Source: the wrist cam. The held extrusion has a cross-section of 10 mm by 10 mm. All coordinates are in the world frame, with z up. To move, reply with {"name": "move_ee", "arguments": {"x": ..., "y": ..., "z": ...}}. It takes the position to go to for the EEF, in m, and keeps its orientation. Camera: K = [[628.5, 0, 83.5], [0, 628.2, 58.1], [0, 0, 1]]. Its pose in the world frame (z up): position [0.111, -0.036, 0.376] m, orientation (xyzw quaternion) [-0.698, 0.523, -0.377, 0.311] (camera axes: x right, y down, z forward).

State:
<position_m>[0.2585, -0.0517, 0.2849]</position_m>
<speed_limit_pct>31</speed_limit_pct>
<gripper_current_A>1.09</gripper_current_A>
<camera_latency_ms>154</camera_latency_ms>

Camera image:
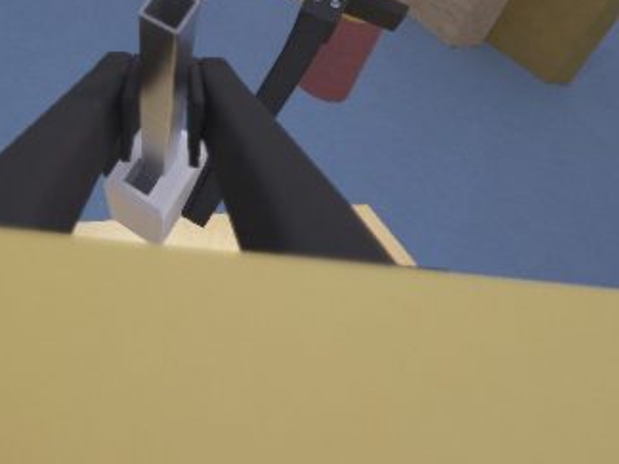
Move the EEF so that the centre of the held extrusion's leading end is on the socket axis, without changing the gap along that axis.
{"name": "move_ee", "arguments": {"x": 0.2538, "y": -0.0470, "z": 0.2808}}
